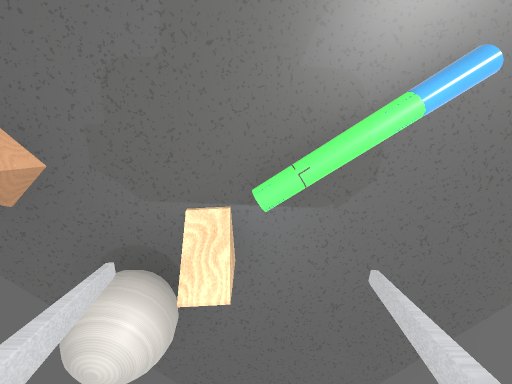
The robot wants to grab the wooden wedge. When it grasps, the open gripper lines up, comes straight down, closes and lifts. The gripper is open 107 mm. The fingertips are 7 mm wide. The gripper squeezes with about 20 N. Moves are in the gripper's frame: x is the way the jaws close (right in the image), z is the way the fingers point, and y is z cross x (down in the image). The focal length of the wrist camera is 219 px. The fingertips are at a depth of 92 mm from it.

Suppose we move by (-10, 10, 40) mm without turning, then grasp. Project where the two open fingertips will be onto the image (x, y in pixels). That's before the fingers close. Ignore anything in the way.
(140, 239) and (316, 245)

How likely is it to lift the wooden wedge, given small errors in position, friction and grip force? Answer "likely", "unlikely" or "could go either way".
could go either way
